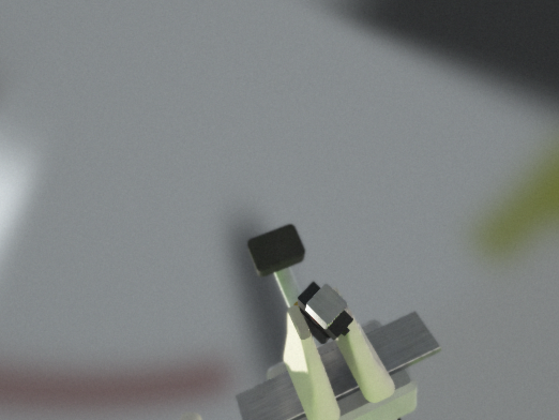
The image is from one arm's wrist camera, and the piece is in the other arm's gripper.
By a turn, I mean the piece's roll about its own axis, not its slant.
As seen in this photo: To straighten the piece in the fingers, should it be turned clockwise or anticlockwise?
Clockwise
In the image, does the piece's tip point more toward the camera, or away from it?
Toward
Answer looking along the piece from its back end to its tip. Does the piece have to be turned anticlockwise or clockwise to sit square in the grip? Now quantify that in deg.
Anticlockwise, 21.5 deg
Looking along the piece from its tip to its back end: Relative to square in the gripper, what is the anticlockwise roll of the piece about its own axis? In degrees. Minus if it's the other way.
21.5
